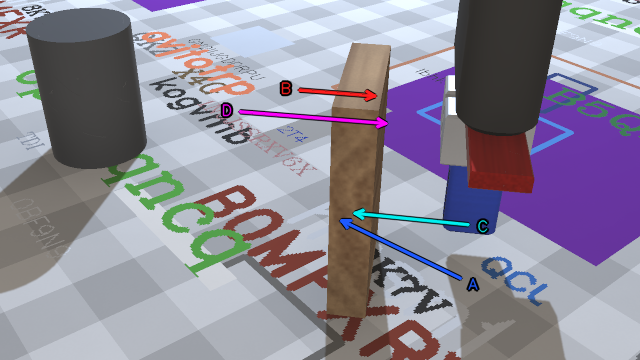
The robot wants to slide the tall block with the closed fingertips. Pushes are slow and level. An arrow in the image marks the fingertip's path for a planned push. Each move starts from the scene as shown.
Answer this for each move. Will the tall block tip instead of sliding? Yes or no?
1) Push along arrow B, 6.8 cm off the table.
Yes
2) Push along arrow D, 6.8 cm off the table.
Yes
